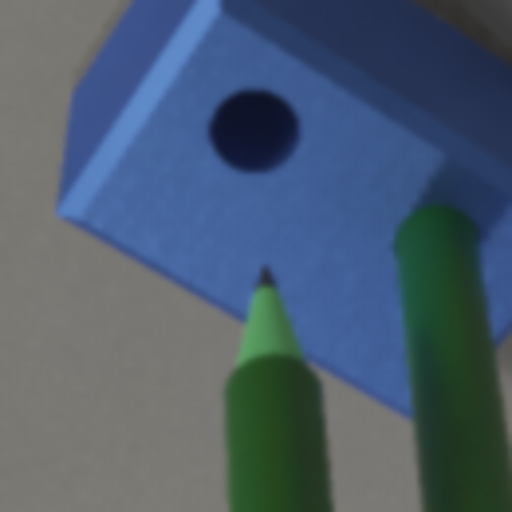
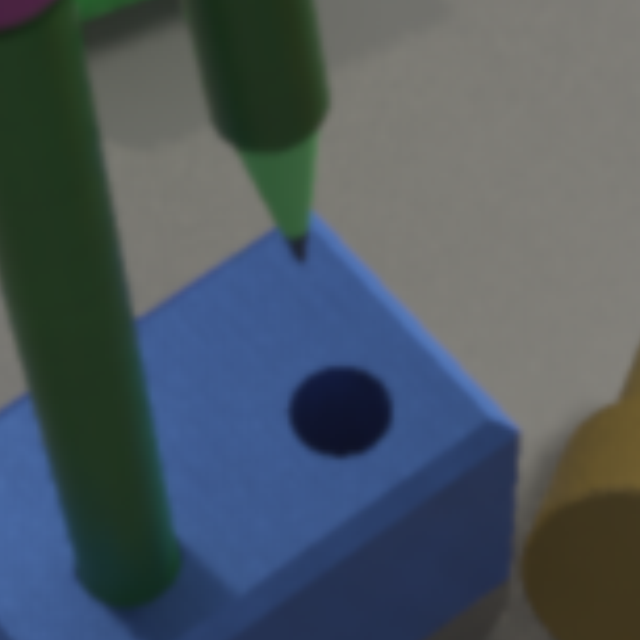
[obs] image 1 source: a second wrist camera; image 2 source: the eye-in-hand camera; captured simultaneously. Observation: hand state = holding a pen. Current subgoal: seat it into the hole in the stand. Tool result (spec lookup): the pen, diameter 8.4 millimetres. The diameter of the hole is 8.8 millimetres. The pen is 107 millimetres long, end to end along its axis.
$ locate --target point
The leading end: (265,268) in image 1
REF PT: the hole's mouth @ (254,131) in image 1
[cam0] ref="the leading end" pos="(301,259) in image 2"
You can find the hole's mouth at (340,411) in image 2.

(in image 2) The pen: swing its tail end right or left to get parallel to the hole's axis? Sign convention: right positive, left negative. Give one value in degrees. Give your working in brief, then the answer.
Leading end at (301,259)
20 mm back along its center line: (267,93)
If it were straight, that would be at (288,90)
The difference has a component of 21.7 px left
At about 14.94 px/mm, that's 21.7 / 14.94 = 1.5 mm
Its tail end leans asin(1.5 / 20) = 4° that way, so its leading end points right
So: 4
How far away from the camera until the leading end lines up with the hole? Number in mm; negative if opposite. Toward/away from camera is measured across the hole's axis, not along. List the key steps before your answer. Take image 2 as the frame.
Image 2: leading end at (301,259), hole at (340,411)
Image 1: leading end at (265,268), hole at (254,131)
Let g be the gap along the axis, d the offset away from image 2's camera, and s the offset to the right in image 2
s ≈ -2.4 mm
In image 2 it looks 11.4 mm out along the axis: 0.5 g + 0.86 d + 0.01 s = 11.4
In image 1 it looks 0.9 mm across the axis (right is positive): -0.93 d - 0.37 s = 0.9
Solving: g = 22.9 mm, d = 0.0 mm
So: 0.0
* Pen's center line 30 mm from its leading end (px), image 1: (278,477)
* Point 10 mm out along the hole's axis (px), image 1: (254,180)
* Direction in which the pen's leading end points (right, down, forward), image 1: [-0.05, -0.70, 0.71]
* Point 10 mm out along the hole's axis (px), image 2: (337,347)
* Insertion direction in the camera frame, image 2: [0.05, 0.46, 0.89]
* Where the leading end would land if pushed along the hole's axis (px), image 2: (312,413)
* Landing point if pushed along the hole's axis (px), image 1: (264,152)
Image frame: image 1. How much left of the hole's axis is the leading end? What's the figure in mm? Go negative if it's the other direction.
-0.9
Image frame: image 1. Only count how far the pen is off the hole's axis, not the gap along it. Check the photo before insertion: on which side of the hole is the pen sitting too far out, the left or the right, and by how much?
The right, 0.9 mm
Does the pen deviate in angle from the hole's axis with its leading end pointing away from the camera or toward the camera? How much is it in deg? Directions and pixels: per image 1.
Toward, 4 degrees
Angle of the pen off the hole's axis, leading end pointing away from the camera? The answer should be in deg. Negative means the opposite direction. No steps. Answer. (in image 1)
-4
